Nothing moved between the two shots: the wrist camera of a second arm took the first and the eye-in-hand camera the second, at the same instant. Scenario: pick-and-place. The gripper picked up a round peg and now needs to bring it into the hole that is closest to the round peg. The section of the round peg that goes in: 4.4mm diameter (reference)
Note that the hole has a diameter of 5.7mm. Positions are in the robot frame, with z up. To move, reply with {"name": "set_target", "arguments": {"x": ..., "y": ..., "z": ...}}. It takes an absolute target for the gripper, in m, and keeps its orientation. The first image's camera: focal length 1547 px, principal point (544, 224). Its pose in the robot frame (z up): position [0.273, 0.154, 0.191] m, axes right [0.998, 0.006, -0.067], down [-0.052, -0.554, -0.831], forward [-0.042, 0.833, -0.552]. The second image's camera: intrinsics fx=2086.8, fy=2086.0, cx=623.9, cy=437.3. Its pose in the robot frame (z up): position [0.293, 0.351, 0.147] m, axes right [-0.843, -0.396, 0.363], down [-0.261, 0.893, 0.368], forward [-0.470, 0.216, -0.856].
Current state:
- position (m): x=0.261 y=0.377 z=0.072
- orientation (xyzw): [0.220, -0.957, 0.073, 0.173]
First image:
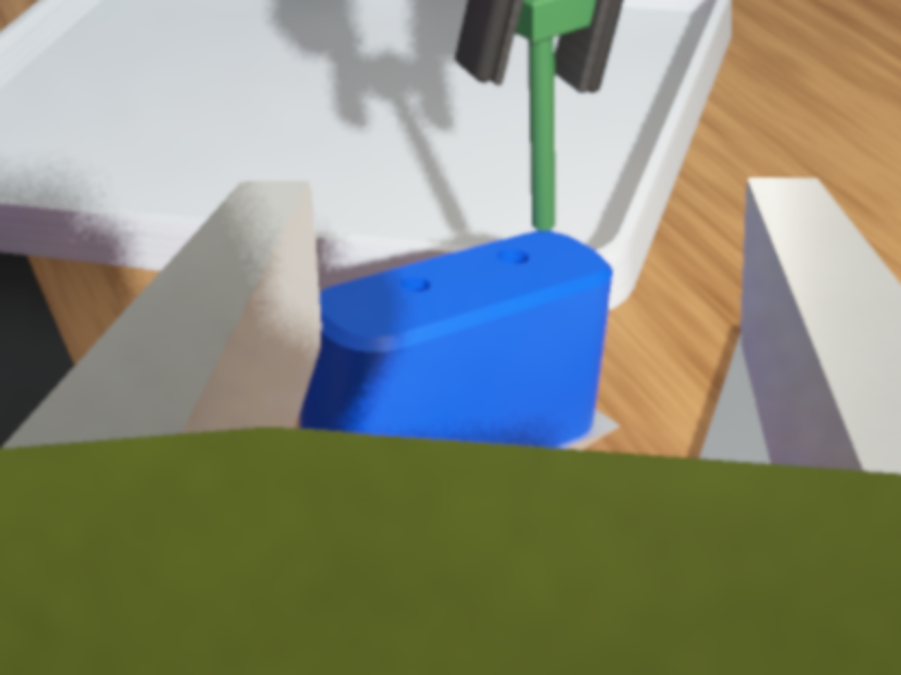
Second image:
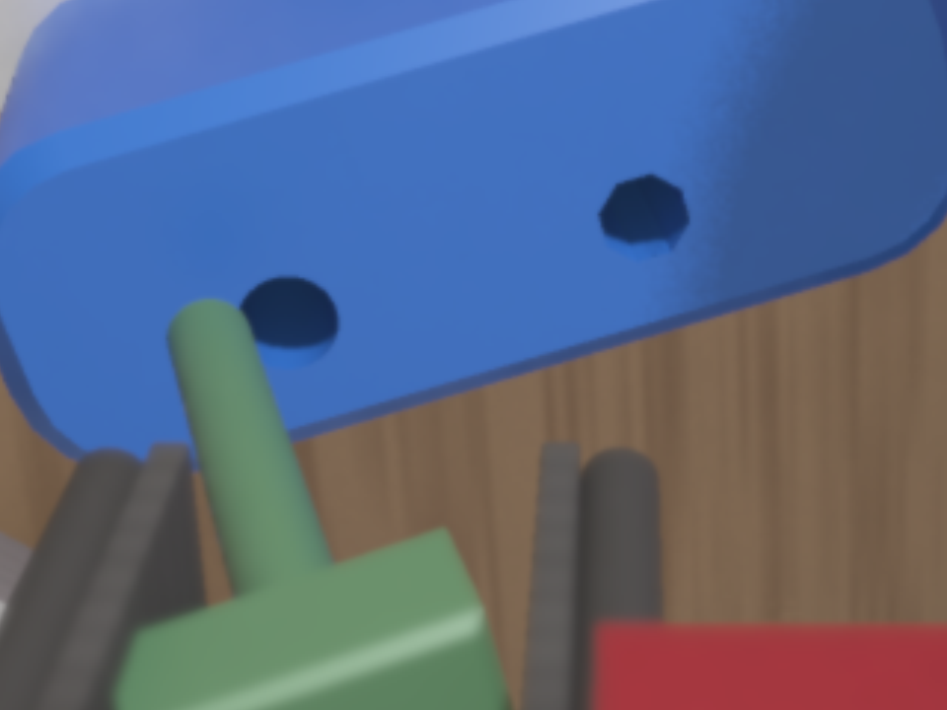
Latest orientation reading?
[0.220, -0.957, 0.073, 0.173]
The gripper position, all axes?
x=0.261 y=0.377 z=0.072
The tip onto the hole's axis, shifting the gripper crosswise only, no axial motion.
{"name": "set_target", "arguments": {"x": 0.256, "y": 0.377, "z": 0.073}}
